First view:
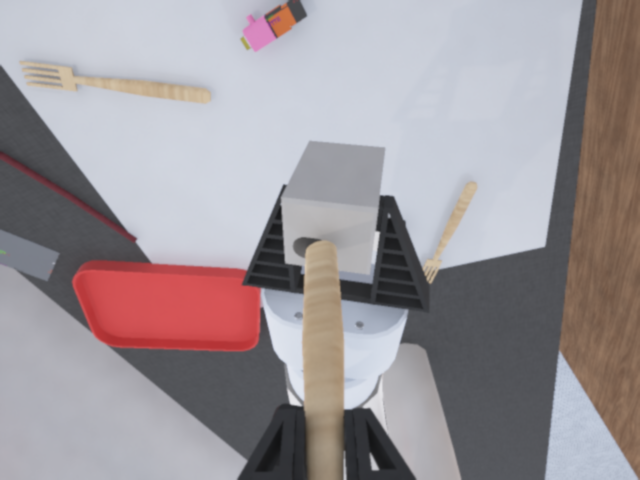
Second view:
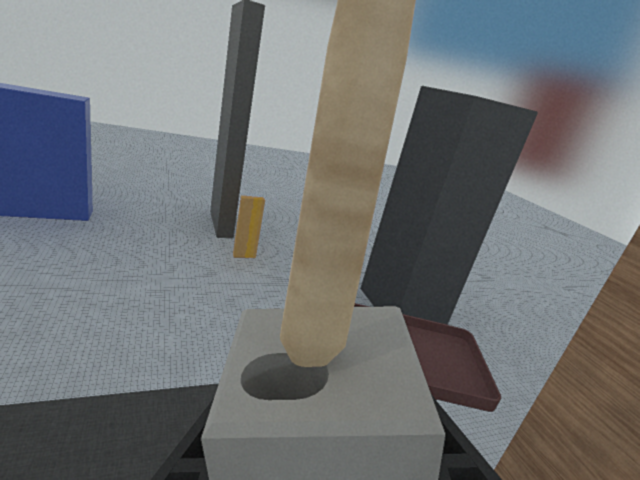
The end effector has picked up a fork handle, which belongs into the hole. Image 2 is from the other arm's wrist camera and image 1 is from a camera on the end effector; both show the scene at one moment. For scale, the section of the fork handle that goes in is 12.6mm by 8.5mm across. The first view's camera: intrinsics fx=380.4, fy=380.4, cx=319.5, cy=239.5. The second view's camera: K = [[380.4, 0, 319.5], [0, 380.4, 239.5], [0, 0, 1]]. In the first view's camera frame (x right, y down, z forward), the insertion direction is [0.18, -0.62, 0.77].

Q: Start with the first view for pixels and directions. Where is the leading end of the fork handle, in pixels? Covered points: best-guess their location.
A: (321, 246)
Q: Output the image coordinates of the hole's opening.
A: (311, 248)
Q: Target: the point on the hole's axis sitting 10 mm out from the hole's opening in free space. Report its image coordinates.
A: (306, 264)
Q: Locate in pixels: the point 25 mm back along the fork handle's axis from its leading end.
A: (321, 282)
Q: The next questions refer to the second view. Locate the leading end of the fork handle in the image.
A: (309, 358)
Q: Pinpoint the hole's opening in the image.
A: (284, 374)
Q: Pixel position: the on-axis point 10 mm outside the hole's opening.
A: (281, 329)
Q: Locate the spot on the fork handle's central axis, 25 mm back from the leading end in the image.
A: (333, 231)
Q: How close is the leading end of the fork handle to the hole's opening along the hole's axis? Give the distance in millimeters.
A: 1.0 mm
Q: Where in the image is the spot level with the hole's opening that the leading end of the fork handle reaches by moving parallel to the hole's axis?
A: (309, 363)
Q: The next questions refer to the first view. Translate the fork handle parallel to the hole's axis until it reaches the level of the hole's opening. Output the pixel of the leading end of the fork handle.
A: (321, 244)
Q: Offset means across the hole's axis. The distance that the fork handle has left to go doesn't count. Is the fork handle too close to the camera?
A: Yes.
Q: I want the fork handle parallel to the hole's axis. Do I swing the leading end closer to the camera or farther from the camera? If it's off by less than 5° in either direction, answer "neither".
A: closer
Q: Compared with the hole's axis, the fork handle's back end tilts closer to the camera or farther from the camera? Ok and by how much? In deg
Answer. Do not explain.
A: 11° closer
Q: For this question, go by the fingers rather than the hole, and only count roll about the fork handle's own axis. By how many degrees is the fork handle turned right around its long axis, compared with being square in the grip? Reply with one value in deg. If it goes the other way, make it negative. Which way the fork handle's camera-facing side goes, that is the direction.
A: -14
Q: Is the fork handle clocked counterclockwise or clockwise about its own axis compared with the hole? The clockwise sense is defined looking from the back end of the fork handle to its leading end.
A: counterclockwise
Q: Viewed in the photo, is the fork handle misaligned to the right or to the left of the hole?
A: Right
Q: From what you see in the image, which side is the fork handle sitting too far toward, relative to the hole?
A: The right
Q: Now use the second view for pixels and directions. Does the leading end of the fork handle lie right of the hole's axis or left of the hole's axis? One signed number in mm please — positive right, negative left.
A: 4.7
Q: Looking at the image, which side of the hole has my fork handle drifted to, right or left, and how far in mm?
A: Right, 4.7 mm
